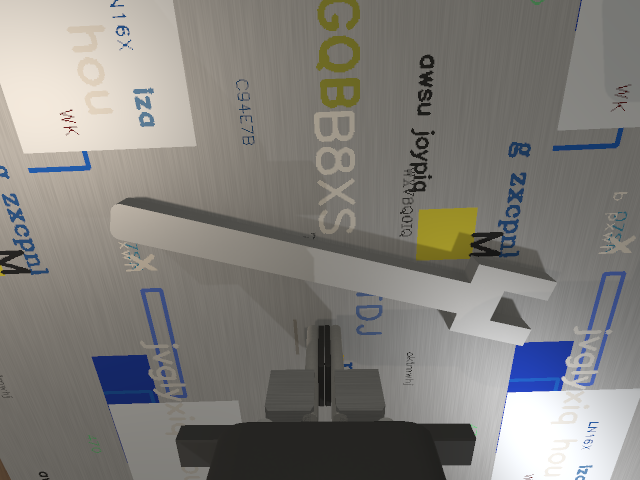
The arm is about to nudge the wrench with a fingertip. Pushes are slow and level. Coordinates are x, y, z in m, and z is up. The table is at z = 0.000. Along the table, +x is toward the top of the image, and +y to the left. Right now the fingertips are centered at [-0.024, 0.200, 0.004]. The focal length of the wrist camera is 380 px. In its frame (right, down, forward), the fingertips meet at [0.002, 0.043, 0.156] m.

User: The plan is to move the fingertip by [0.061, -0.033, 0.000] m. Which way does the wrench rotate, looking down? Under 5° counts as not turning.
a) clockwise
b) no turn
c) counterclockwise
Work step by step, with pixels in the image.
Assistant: The push goes from [324, 343] to [419, 202].
In the image, it goes mostly up.
The center of mass is at [354, 269].
The push's line passes right of the center of mass.
Pushing up, right of the center of mass, turns it counterclockwise.
Answer: c
